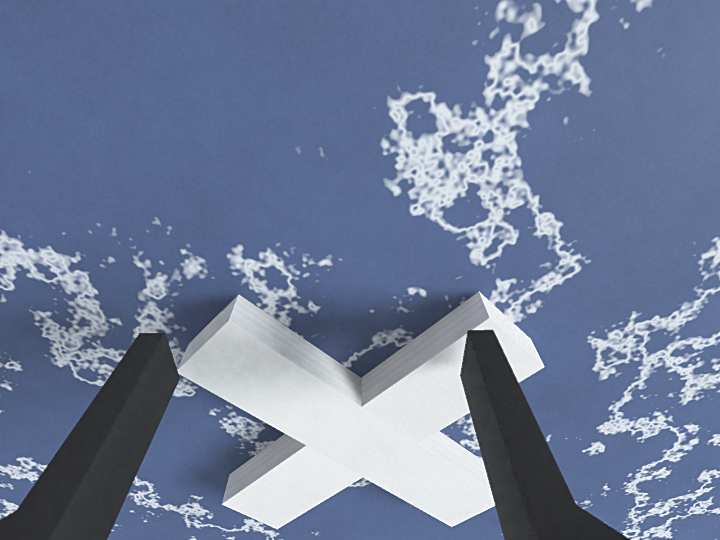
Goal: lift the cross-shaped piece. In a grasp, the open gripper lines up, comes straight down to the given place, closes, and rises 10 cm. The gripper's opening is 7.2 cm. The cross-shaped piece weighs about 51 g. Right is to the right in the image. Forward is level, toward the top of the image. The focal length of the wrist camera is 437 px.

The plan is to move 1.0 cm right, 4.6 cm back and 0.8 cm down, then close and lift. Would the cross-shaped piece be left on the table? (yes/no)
no
